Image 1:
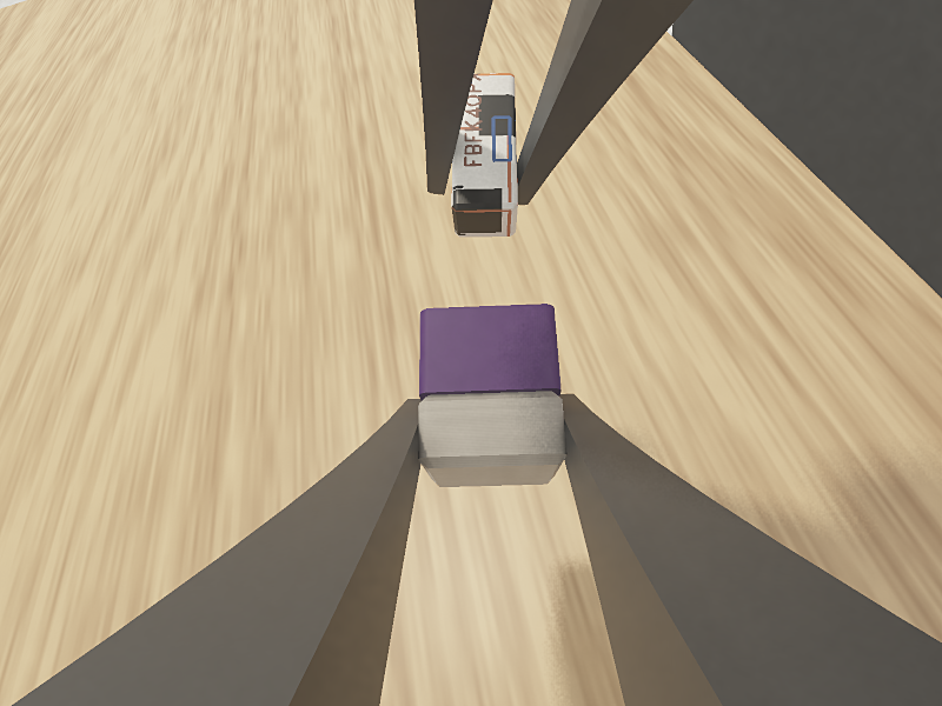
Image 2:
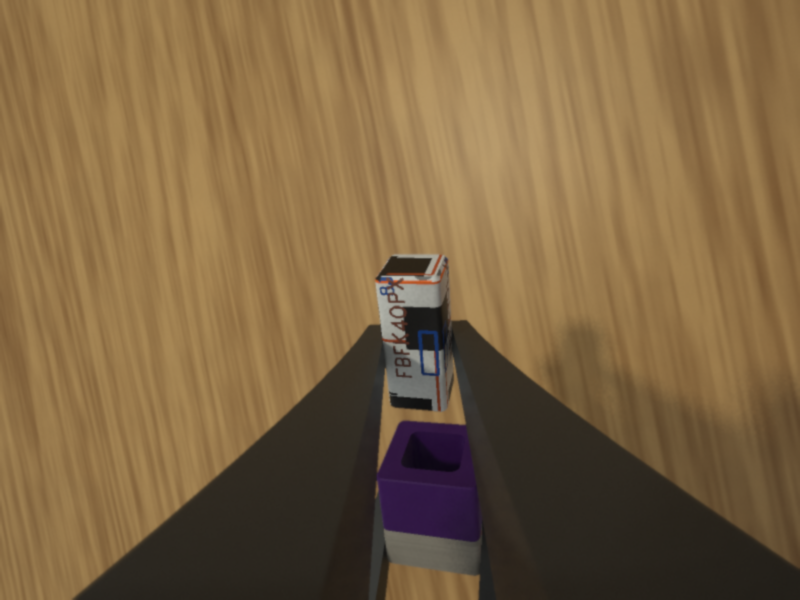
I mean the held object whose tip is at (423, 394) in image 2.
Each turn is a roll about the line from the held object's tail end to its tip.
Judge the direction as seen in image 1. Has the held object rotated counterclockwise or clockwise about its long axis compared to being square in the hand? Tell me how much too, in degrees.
Counterclockwise, 13°
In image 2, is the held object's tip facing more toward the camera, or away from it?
Away
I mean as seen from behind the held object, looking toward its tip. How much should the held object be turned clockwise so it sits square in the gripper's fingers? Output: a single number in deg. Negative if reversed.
-13
